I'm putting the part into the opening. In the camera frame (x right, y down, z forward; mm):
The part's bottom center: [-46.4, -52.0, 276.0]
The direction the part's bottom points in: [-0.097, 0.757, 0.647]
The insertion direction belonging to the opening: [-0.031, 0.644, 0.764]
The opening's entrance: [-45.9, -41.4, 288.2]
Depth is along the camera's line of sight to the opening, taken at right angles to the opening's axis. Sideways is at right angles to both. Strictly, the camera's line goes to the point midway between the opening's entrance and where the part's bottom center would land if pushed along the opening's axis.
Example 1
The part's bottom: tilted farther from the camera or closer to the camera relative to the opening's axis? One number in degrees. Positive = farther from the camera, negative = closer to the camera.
-8

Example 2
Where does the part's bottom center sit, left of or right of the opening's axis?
Left

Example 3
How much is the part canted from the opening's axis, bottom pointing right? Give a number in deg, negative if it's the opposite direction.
-5

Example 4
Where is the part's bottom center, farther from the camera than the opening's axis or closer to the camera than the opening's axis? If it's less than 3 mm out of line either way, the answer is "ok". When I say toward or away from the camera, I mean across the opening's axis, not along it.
ok
